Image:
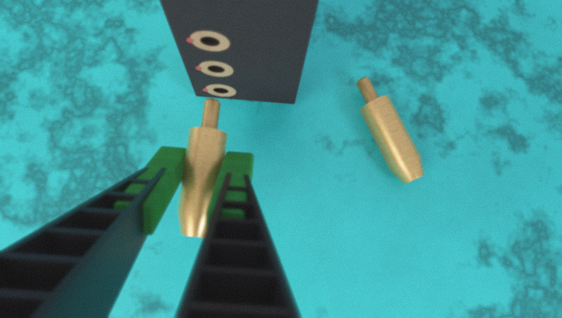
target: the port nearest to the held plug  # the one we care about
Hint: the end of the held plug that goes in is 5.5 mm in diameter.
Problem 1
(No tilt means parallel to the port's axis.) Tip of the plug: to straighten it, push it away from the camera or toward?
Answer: Away
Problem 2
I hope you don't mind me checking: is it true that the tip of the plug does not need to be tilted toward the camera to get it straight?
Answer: Yes
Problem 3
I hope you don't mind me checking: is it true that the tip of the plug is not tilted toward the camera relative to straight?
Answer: No
